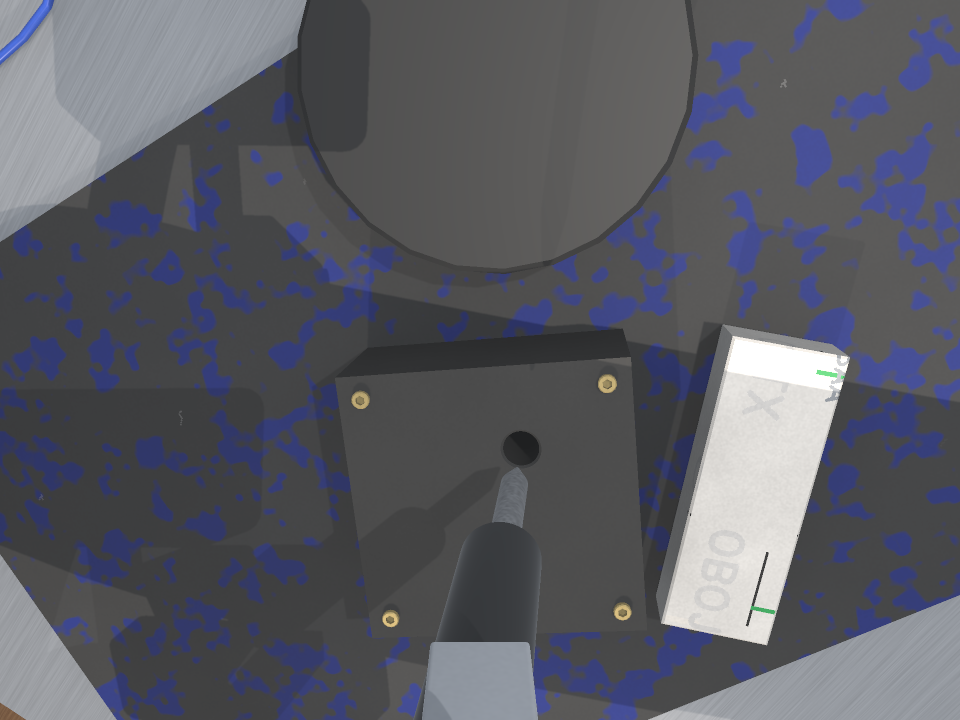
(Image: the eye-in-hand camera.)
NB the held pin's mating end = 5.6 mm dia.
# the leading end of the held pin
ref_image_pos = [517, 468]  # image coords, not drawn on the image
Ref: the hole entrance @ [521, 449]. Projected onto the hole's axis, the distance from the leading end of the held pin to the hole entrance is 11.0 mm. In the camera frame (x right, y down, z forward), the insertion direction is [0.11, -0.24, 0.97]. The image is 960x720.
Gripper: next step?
It's lined up and straight, so slide it straight in.
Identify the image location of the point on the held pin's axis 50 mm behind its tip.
[495, 588]
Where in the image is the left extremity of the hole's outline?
[503, 445]
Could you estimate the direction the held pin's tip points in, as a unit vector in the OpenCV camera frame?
[0.11, -0.25, 0.96]
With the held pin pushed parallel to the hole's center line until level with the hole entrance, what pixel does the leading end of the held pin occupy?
[520, 451]
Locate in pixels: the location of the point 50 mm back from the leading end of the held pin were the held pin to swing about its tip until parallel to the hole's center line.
[495, 585]
